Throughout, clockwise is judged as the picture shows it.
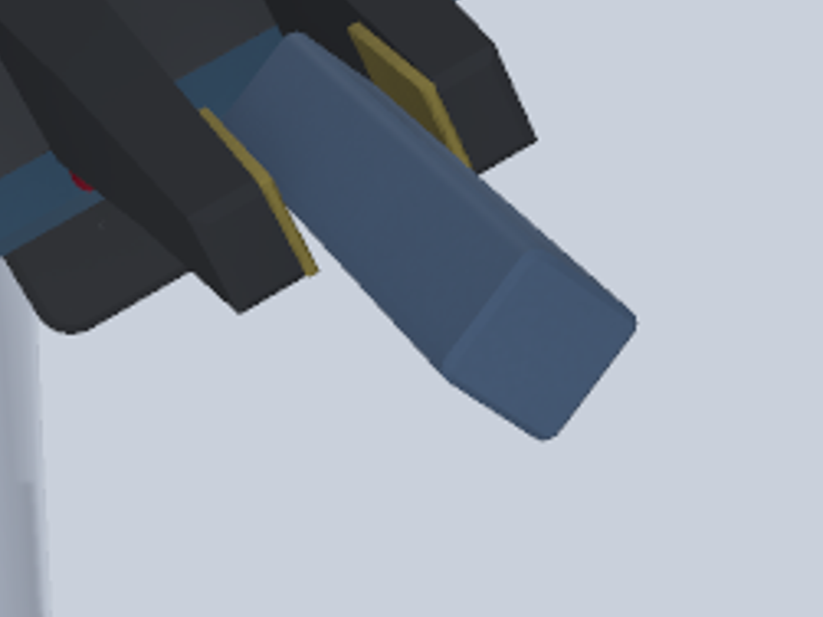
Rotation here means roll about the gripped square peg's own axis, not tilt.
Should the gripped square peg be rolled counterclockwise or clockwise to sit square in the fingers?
clockwise
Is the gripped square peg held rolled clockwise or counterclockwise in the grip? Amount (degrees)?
26° counterclockwise
